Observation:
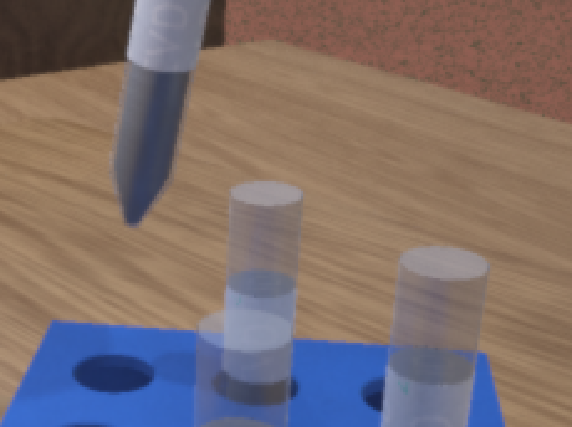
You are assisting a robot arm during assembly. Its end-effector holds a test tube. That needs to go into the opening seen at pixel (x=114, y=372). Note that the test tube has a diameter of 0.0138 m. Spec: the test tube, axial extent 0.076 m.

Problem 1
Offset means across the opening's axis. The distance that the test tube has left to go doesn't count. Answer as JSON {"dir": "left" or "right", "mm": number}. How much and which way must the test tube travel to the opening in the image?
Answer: {"dir": "left", "mm": 3.8}
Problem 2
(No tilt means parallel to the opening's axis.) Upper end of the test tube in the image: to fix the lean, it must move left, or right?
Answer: left
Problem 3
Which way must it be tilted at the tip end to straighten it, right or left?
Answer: right
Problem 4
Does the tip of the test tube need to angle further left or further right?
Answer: Further right
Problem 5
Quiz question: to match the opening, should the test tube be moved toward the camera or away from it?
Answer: Toward it
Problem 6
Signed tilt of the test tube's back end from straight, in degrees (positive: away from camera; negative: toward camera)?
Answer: -8°
